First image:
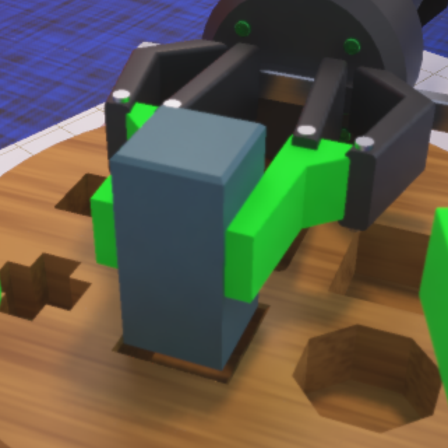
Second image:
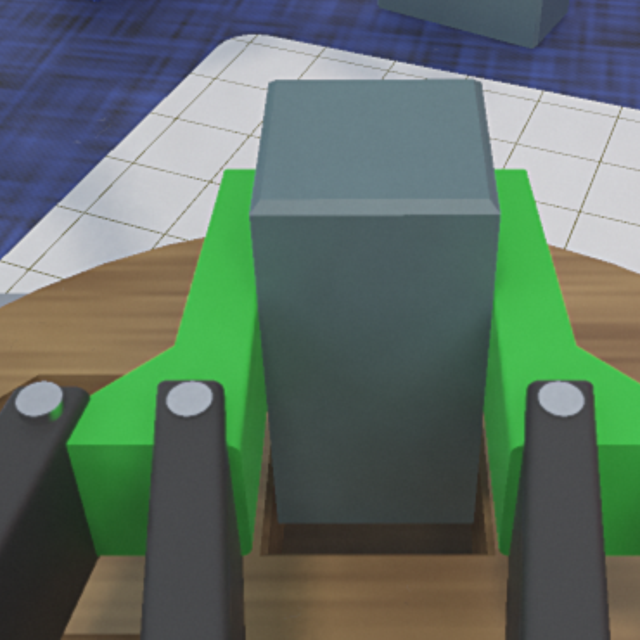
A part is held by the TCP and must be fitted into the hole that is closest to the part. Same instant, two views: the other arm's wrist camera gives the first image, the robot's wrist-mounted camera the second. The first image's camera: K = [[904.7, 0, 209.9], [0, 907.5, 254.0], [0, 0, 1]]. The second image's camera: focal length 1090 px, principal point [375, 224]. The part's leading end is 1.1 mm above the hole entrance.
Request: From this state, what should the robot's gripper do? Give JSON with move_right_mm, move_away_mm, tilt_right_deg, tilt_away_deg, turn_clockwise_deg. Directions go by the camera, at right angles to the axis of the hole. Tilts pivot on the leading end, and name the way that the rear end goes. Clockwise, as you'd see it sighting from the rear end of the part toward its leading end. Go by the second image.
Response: {"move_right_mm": 0.3, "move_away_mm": -1.0, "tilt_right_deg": 0, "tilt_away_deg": 0, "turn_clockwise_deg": 0}
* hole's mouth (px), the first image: [193, 327]
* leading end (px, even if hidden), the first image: [192, 327]
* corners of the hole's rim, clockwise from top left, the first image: [164, 280], [266, 306], [225, 381], [116, 349]
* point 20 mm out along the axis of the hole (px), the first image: [192, 268]
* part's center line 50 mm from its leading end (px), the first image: [190, 164]
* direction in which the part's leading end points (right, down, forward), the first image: [0.00, 0.80, 0.61]
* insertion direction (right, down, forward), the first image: [0.00, 0.80, 0.61]
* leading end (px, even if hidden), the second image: [375, 452]
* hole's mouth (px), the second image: [377, 462]
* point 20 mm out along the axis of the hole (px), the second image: [377, 368]
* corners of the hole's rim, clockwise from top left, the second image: [282, 386], [472, 386], [488, 549], [267, 549]
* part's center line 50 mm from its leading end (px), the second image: [375, 182]
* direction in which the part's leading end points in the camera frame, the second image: [0.00, 0.78, 0.63]
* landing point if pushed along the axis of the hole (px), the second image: [375, 456]
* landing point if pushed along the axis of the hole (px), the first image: [192, 330]
